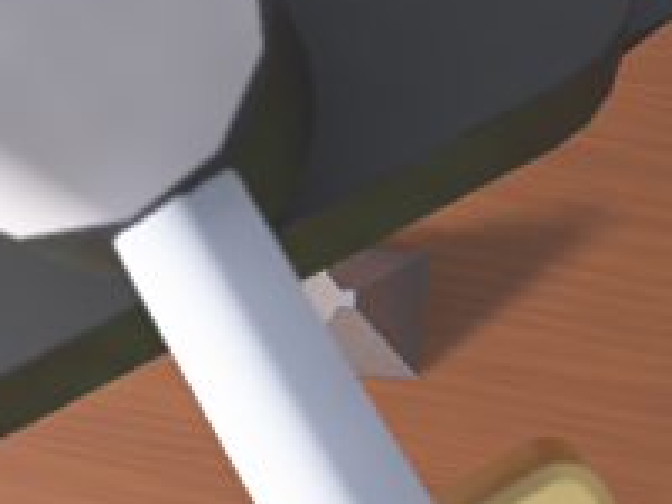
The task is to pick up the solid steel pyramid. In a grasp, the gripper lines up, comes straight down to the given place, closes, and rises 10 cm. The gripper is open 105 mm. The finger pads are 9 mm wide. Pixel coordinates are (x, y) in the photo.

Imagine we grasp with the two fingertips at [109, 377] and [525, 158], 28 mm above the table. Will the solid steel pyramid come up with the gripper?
No.
